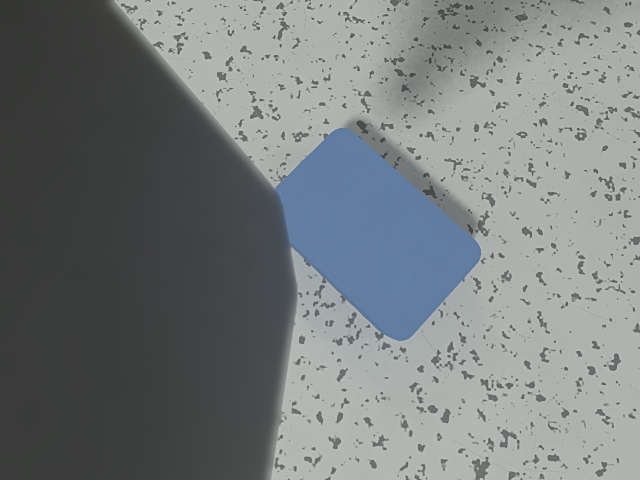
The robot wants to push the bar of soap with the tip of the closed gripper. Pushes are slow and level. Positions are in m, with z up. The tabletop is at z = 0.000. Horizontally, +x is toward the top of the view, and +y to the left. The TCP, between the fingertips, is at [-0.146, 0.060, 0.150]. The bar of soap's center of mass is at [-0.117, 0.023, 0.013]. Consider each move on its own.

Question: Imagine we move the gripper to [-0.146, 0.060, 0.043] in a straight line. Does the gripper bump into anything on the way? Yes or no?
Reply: No

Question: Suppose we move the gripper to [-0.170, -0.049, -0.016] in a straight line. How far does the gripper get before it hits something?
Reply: About 0.179 m

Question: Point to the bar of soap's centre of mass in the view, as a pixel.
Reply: [366, 234]

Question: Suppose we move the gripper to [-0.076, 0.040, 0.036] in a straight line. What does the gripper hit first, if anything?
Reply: Nothing

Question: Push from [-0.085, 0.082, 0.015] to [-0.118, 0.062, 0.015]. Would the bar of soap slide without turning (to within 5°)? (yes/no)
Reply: no

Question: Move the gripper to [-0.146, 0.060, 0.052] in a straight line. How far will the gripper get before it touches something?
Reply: All the way

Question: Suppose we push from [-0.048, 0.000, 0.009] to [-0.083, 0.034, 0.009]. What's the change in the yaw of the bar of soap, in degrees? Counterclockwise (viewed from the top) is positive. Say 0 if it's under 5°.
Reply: 22

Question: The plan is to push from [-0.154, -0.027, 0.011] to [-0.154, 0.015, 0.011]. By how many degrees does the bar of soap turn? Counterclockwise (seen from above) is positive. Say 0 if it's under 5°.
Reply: -26

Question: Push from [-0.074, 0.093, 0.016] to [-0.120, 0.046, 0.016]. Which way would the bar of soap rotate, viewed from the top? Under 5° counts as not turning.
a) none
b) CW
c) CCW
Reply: c

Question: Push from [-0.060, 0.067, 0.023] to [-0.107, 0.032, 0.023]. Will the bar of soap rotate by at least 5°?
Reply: No

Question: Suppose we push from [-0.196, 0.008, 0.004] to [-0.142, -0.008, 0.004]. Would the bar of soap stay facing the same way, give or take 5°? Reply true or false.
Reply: false

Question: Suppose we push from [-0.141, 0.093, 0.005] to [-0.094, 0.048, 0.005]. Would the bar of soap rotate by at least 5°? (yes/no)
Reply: yes
